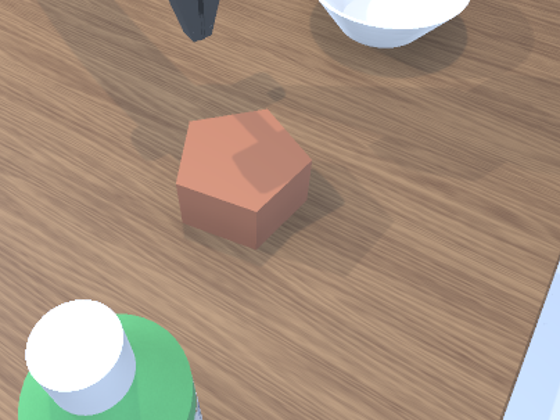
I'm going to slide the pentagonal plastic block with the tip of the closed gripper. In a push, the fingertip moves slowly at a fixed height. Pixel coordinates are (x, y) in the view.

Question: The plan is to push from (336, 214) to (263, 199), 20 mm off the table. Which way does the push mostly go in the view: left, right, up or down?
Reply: left

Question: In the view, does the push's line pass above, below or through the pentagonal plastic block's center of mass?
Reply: Below it

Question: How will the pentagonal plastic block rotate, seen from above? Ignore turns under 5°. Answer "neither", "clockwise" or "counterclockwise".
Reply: clockwise
